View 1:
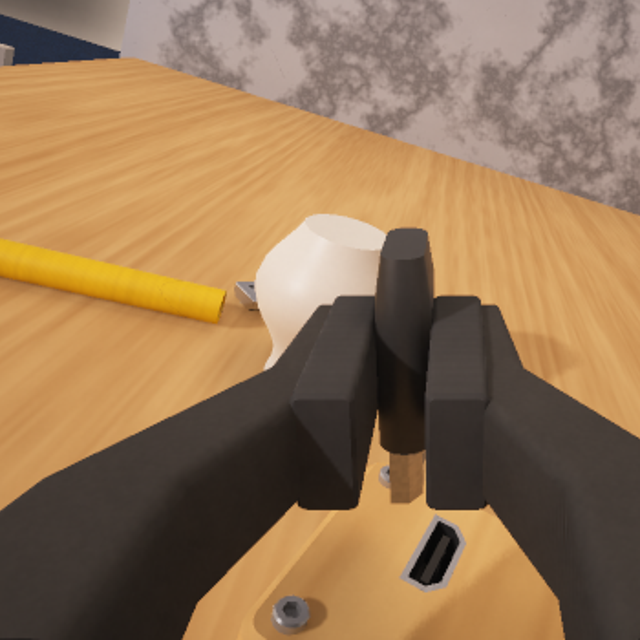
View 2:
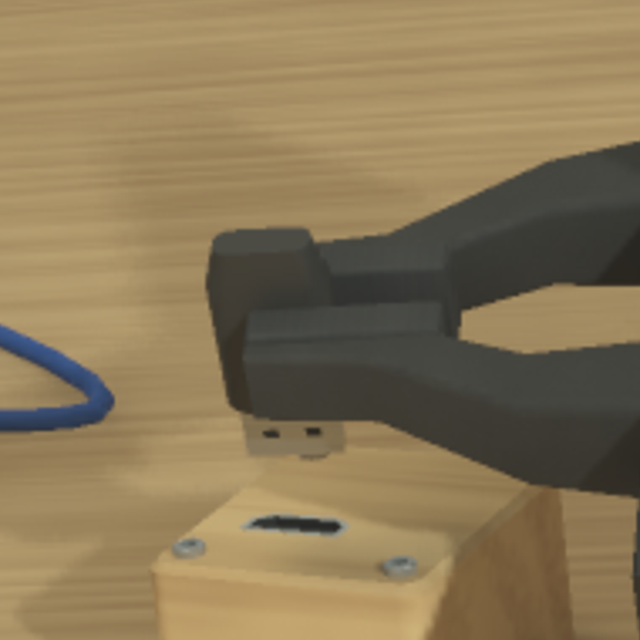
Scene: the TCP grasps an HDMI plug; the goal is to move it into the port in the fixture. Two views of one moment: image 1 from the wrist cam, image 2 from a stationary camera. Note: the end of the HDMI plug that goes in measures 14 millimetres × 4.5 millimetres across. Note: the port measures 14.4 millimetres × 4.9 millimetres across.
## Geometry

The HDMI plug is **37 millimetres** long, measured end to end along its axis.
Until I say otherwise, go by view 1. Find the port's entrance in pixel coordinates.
(437, 554)

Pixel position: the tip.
(409, 472)

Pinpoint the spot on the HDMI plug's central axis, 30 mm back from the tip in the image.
(406, 287)

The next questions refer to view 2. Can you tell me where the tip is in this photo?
(298, 446)

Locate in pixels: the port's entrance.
(297, 524)

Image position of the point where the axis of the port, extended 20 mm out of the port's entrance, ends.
(283, 397)

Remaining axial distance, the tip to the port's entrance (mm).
15.6 mm

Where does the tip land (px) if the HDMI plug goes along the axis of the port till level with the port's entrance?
(309, 546)

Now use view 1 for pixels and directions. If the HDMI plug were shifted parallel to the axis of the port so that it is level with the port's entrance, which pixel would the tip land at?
(381, 554)

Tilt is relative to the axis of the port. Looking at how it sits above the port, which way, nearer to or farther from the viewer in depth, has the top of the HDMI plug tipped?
Toward the viewer

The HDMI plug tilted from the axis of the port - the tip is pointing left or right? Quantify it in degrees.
Right, 17°

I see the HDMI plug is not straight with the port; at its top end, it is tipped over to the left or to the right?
It is tipped to the left.

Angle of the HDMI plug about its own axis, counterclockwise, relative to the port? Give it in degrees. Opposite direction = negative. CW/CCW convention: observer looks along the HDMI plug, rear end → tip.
19

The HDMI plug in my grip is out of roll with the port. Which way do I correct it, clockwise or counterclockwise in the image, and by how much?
Clockwise, by 19°.

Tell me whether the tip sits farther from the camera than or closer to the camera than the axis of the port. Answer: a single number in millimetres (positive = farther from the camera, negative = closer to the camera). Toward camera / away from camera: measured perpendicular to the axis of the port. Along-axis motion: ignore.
-4.8
